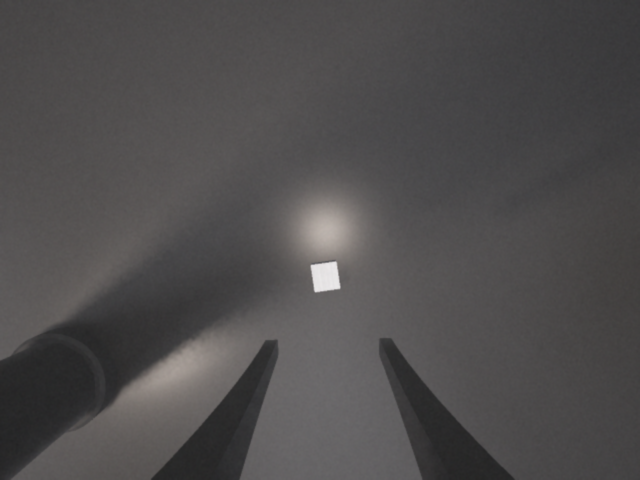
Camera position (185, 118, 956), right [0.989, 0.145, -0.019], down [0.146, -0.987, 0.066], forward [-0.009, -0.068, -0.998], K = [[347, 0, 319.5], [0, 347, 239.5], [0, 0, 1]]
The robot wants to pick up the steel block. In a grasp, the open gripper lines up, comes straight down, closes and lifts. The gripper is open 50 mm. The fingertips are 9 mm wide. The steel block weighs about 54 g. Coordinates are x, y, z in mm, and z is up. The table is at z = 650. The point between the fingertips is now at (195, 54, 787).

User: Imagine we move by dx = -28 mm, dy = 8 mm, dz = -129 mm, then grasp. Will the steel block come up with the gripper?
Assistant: No

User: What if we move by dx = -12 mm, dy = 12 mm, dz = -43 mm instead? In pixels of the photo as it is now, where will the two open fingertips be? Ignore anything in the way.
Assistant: (271, 299) and (351, 298)
